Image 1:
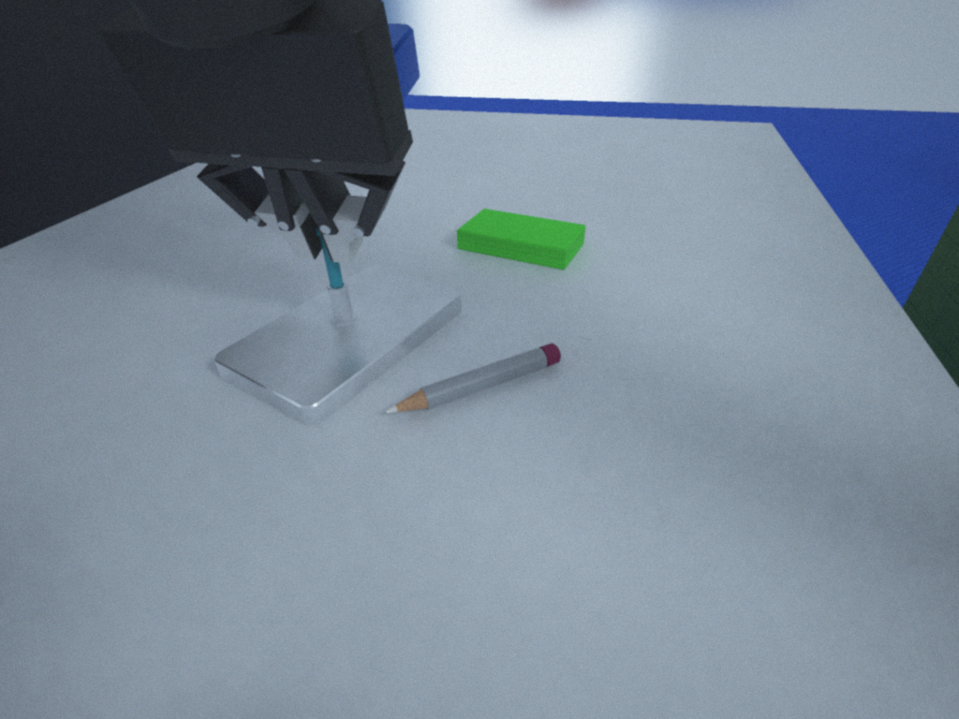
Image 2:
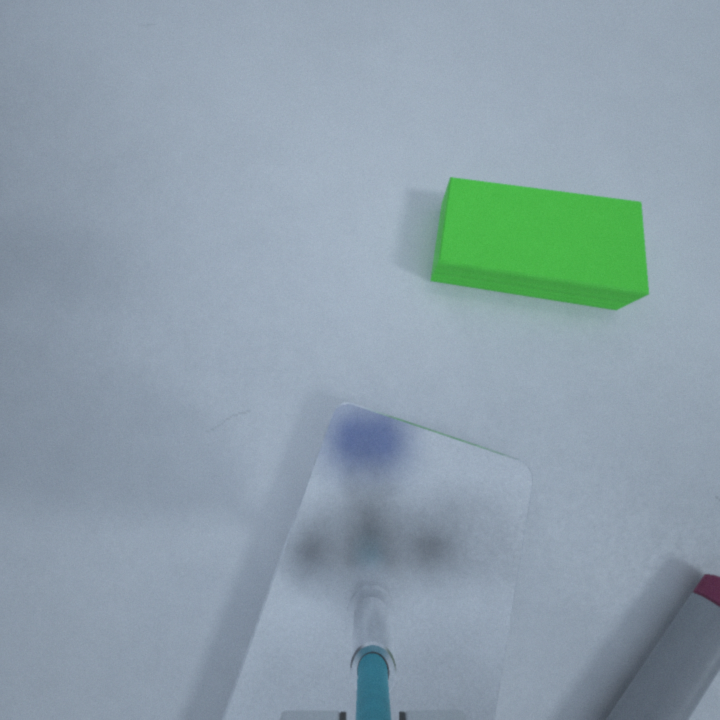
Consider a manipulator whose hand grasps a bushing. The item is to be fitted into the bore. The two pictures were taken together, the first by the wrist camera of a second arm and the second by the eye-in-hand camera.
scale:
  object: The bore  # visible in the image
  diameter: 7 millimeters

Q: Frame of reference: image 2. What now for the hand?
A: It's lined up and straight, so push it straight in.
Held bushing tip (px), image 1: (336, 284)
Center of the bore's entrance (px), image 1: (337, 284)
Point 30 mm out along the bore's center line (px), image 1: (325, 227)
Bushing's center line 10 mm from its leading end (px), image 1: (333, 266)
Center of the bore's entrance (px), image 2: (373, 671)
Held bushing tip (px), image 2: (372, 671)
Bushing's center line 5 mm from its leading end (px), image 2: (372, 692)
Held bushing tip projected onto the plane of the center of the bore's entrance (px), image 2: (372, 671)
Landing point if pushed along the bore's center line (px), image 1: (336, 284)
